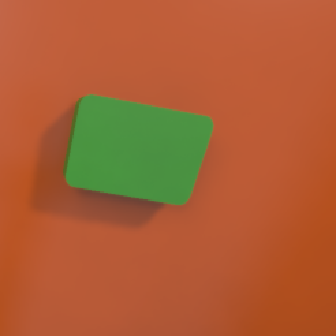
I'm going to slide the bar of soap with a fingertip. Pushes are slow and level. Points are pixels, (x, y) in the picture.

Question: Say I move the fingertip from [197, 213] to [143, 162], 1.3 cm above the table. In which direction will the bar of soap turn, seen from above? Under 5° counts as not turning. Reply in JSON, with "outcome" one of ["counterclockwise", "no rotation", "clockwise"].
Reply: {"outcome": "no rotation"}
